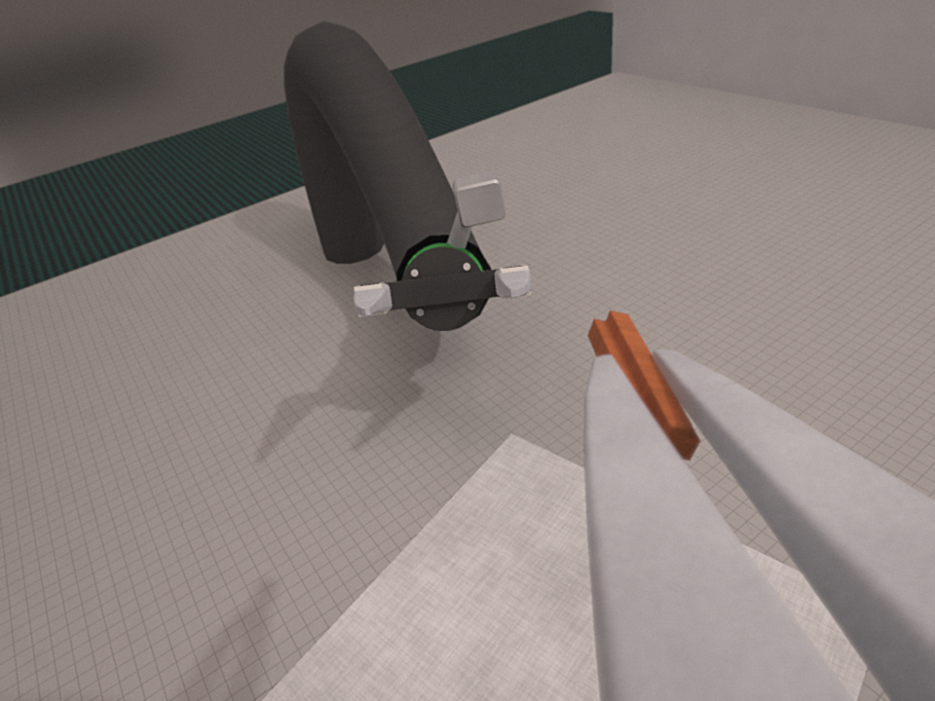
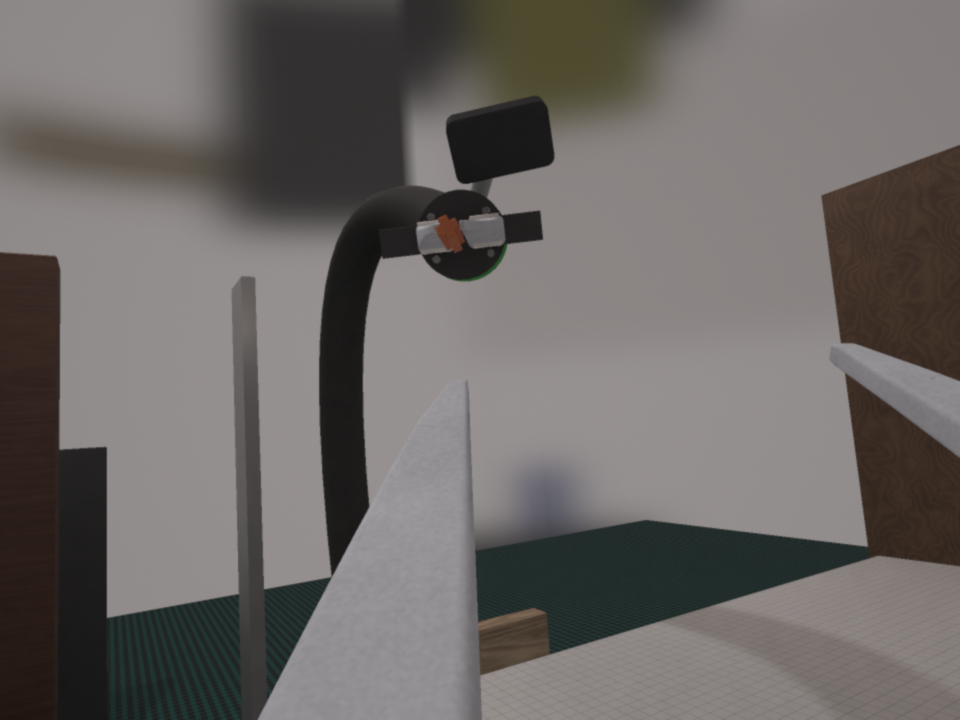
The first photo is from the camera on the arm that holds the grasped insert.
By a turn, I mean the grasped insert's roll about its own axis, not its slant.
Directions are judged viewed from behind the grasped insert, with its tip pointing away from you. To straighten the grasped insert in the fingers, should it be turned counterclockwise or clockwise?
counterclockwise

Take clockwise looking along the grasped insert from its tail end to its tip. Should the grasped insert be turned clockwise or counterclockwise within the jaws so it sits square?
counterclockwise
